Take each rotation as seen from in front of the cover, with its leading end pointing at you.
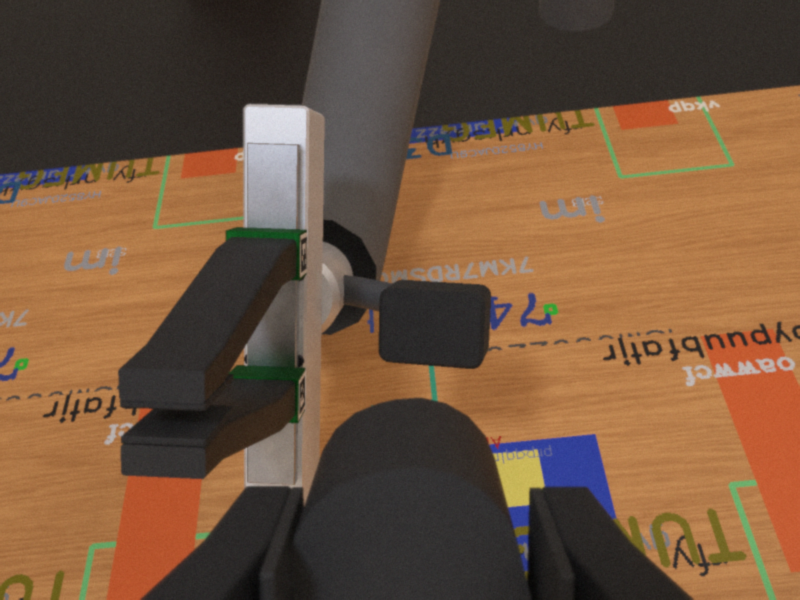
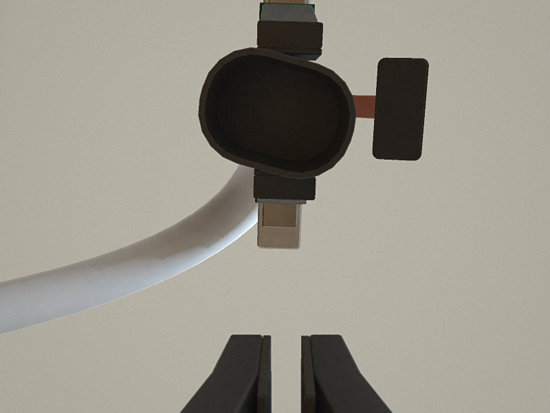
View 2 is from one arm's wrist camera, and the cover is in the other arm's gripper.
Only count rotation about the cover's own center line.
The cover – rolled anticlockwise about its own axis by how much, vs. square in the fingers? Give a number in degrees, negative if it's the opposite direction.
-14
